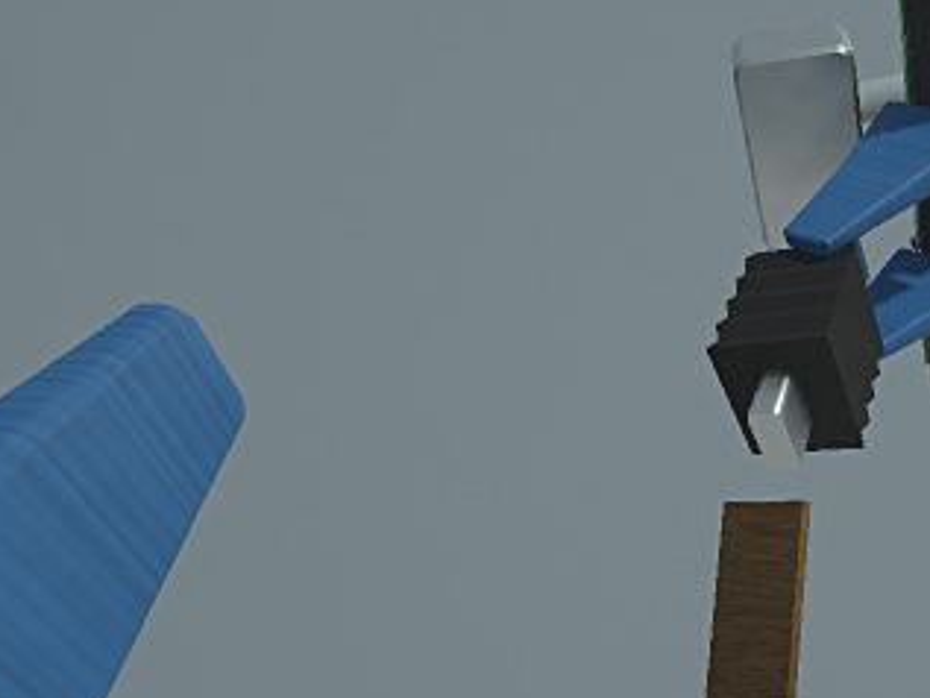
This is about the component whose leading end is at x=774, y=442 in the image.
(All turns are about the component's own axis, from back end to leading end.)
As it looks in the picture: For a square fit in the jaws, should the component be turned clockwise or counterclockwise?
clockwise
